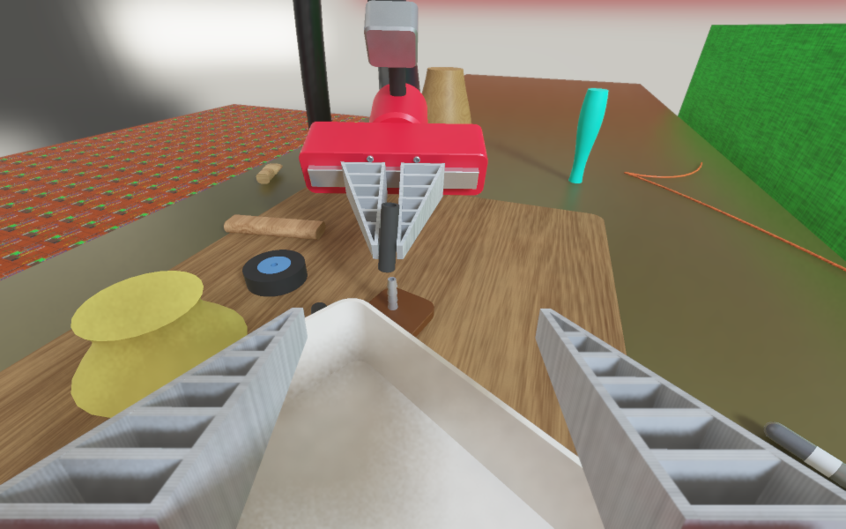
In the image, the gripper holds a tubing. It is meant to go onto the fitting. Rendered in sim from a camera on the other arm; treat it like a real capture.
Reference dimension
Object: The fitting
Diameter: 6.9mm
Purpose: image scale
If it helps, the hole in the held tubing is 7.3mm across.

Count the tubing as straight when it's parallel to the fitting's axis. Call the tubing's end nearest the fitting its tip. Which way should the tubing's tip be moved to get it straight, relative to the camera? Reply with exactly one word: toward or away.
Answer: away
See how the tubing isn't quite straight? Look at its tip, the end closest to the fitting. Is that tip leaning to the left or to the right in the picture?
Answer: Left
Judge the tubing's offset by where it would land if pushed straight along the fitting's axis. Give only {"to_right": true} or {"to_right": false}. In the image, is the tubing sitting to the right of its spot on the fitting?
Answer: {"to_right": false}
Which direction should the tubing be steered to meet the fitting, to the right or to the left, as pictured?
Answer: It should be steered to the right.
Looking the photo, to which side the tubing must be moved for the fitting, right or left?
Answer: Right
